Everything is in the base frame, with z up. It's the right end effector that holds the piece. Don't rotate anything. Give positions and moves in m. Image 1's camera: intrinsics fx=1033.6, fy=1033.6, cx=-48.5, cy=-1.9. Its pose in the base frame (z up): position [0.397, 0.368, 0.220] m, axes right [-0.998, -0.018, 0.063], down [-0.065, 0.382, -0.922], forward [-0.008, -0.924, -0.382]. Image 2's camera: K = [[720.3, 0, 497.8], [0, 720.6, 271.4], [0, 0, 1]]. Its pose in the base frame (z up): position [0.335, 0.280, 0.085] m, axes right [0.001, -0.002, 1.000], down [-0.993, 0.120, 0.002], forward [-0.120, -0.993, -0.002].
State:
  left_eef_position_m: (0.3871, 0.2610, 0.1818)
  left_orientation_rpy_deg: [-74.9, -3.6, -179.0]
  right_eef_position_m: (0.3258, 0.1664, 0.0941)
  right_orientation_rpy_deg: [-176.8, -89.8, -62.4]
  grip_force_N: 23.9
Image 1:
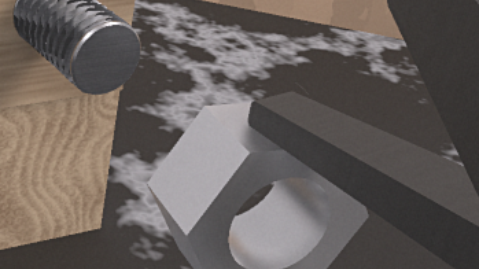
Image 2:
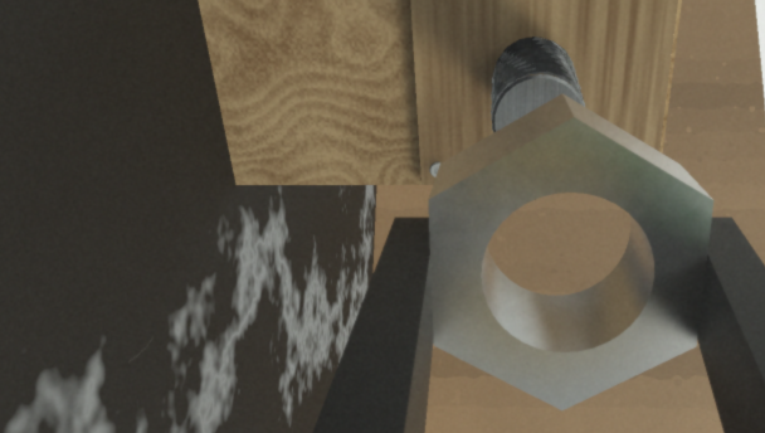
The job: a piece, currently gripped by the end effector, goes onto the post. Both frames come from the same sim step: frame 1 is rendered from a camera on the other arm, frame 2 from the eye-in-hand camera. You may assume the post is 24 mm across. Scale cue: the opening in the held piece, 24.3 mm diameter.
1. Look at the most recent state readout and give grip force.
23.9 N

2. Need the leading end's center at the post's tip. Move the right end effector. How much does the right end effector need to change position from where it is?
(0.0224, -0.0583, 0.0000)

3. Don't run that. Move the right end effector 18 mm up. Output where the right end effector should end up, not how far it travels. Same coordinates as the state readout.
(0.3258, 0.1664, 0.1121)
